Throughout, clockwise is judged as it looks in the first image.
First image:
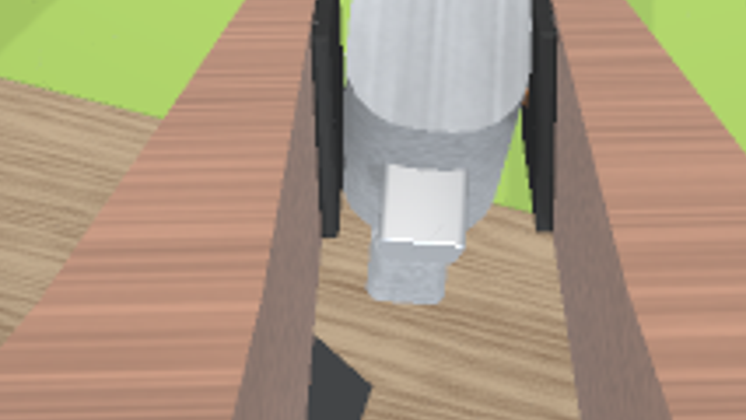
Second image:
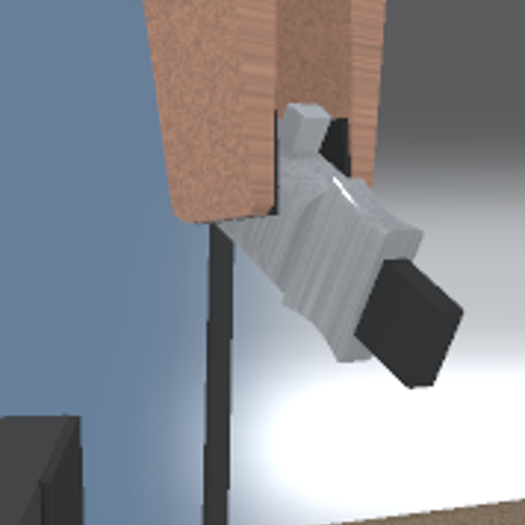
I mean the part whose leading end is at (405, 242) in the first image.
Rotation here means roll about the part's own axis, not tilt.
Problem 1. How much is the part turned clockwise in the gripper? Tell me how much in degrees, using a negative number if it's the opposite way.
+5
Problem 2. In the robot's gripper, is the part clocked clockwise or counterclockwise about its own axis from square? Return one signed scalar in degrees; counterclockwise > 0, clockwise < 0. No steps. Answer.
-5
